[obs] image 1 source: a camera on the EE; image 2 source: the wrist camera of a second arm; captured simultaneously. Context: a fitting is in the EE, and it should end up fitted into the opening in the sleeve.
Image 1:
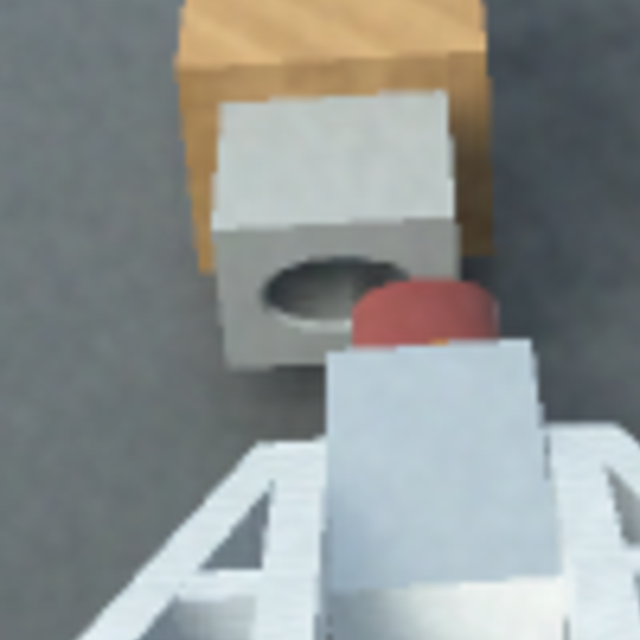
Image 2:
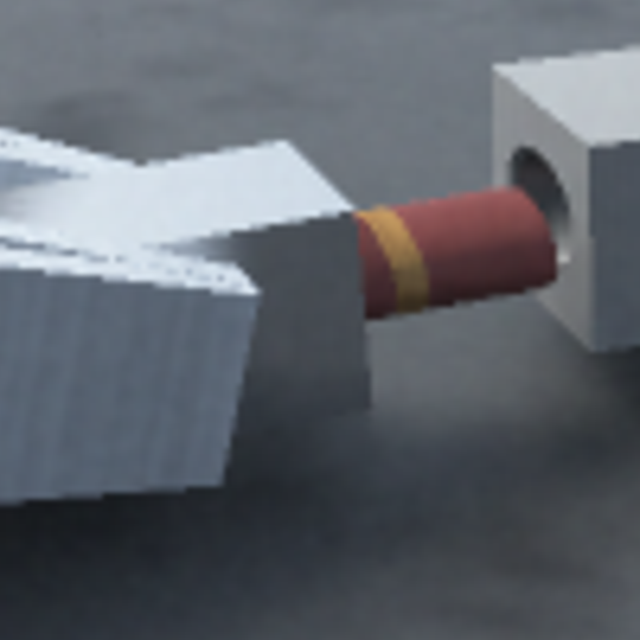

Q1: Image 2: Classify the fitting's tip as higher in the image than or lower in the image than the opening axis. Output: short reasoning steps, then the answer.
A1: Leading end at (529, 236), opening at (540, 205)
Gap along the axis ≈ 2.3 mm
Pushed straight in, it lands at (575, 230)
Its miss has a component of 29.3 px down in the image
Scale that way ≈ 20.74 px/mm
Offset = 29.3 / 20.74 = 1.4 mm
=> lower

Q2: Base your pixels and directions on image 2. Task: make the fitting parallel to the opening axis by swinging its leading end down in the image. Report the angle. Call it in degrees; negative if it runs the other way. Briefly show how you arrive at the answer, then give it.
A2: Leading end at (529, 236)
10 mm back along its center line: (328, 272)
If it were straight, that would be at (327, 262)
The difference has a component of 10.1 px down in the image
At about 21.36 px/mm, that's 10.1 / 21.36 = 0.5 mm
Its tail end leans asin(0.5 / 10) = 3° that way, so its leading end points up in the image
=> 3

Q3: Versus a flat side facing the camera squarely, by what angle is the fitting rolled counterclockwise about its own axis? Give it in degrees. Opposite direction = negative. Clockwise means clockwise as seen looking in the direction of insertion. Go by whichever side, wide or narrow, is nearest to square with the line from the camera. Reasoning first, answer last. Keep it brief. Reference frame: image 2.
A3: Across its leading end, its midline runs from (526, 195) to (531, 277)
Square to the camera, that would run from (521, 193) to (536, 279)
So it's rolled about 20° clockwise
=> -20

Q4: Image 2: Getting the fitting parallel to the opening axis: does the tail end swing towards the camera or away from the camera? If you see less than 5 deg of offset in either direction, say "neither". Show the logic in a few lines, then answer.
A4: Leading end at (529, 236)
10 mm back along its center line: (328, 272)
If it were straight, that would be at (327, 262)
The difference has a component of 0.3 px away from the camera
At about 5.2 px/mm, that's 0.3 / 5.2 = 0.1 mm
Its tail end leans asin(0.1 / 10) = 1° that way, so its leading end points towards the camera
=> neither

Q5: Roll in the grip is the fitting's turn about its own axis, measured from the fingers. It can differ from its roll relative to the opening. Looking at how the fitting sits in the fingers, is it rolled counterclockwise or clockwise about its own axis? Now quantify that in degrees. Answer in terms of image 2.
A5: 0 deg

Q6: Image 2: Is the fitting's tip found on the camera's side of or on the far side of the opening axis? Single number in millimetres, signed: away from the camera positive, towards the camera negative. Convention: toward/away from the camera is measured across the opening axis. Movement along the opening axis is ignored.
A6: -5.0

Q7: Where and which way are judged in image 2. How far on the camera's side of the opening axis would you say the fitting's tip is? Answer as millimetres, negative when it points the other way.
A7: 5.0
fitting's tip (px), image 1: (424, 306)
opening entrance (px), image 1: (338, 294)
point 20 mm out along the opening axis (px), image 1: (339, 501)
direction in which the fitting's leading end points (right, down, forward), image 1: [-0.05, -0.59, 0.81]
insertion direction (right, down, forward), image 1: [-0.04, -0.55, 0.84]
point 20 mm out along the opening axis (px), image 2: (143, 256)
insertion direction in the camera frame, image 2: [0.96, -0.15, 0.23]
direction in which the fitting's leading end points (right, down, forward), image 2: [0.96, -0.19, 0.22]
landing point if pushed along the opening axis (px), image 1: (423, 285)

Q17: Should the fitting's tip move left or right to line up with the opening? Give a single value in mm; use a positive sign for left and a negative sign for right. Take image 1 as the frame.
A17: 5.2

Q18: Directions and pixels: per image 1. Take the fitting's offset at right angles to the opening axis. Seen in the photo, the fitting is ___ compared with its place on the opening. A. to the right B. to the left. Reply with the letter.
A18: A

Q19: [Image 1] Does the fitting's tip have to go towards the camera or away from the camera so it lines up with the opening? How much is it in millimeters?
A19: 0.5 mm away
